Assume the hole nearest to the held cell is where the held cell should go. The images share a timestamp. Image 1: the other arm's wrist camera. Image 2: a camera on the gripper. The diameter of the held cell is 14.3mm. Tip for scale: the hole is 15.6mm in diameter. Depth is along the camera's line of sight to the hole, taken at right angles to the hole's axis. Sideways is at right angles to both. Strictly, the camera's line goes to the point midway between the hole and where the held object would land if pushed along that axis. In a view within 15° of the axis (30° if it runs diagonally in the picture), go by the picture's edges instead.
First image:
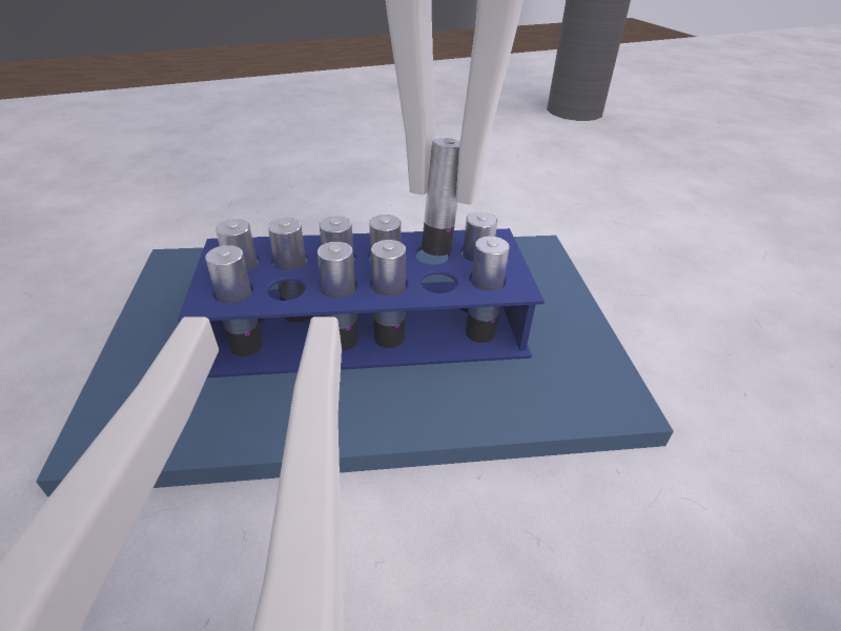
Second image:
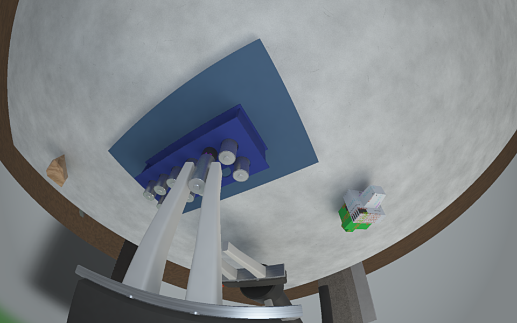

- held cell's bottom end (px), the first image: (436,249)
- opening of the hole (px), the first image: (432,254)
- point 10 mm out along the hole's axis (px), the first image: (433,235)
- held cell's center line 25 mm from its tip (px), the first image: (442,199)
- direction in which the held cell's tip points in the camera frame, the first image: [-0.09, 0.83, 0.55]
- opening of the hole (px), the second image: (210,155)
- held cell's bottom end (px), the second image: (210,153)
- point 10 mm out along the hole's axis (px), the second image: (208,162)
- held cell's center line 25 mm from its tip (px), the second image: (204,167)
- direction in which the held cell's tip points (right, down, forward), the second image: [-0.03, -0.50, 0.86]
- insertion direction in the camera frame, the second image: [-0.01, -0.60, 0.80]
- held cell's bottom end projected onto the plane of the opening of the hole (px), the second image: (210,152)
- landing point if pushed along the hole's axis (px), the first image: (436,251)
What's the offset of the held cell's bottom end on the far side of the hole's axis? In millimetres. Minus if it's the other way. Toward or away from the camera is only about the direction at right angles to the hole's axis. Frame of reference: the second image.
-3
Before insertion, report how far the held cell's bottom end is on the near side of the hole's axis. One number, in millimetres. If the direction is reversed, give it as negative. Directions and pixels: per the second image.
3
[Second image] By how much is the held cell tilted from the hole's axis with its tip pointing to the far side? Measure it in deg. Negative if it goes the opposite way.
7
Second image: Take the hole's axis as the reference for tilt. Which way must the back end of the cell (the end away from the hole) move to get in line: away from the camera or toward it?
Away from the camera
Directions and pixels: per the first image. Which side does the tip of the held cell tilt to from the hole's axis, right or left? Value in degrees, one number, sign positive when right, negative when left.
-3
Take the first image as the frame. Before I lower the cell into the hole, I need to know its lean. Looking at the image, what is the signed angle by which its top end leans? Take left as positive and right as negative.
-3°
